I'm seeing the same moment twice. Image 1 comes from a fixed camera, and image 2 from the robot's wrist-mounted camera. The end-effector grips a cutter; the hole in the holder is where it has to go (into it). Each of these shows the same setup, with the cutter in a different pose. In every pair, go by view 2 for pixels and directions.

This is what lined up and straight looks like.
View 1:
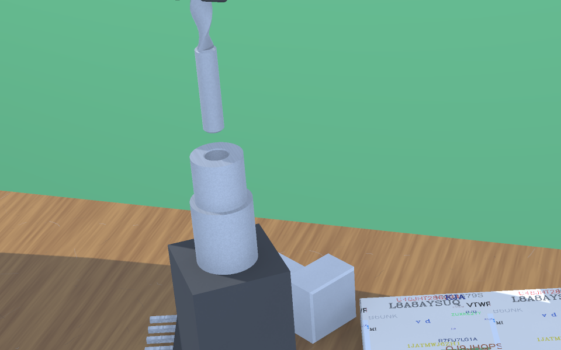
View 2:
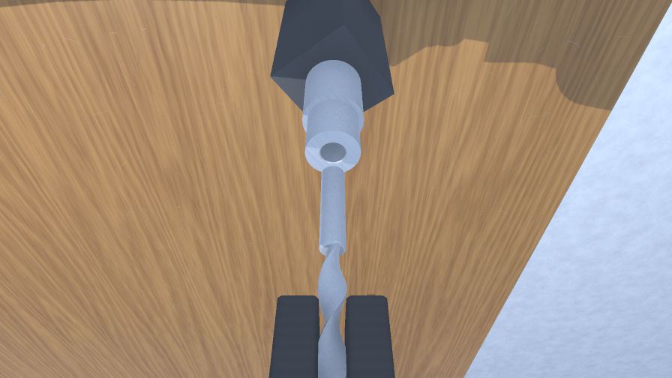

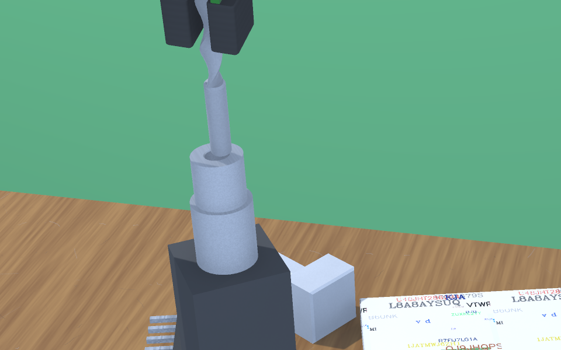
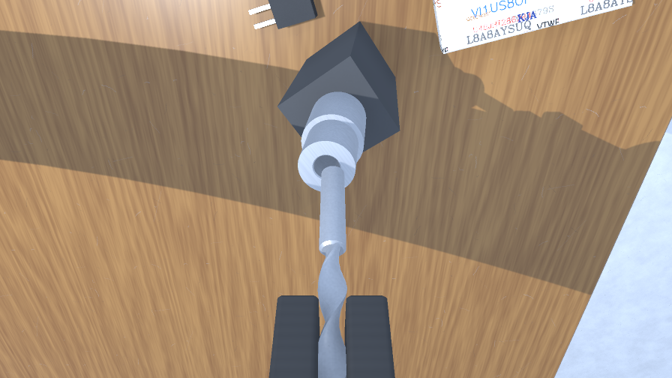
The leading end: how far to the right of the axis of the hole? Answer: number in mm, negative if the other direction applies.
2.5

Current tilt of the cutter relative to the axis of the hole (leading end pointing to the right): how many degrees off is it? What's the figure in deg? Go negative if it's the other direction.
-8.2

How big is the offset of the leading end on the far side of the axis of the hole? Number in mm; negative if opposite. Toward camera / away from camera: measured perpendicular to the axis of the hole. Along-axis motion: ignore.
0.3
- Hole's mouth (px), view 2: (326, 167)
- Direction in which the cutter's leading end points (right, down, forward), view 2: [0.00, -0.70, 0.71]

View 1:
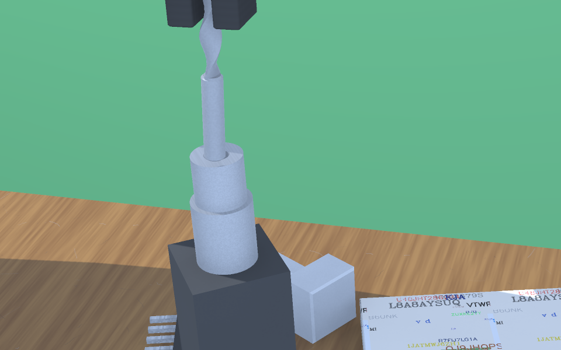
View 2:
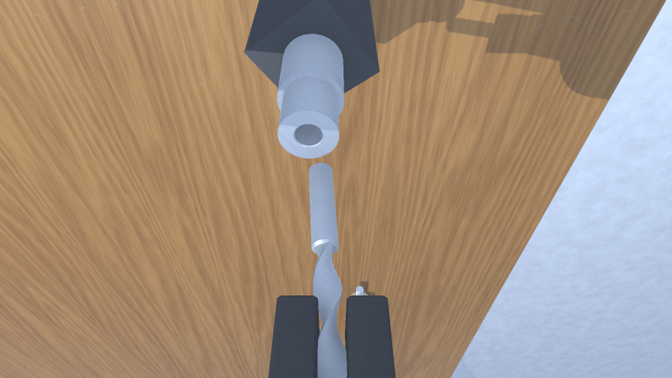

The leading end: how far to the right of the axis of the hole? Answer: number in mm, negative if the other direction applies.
4.5

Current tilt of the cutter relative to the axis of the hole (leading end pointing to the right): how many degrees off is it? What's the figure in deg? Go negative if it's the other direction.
-3.6

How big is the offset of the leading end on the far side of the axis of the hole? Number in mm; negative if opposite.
10.4
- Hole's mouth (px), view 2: (308, 135)
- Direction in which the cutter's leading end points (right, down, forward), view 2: [-0.07, -0.72, 0.69]
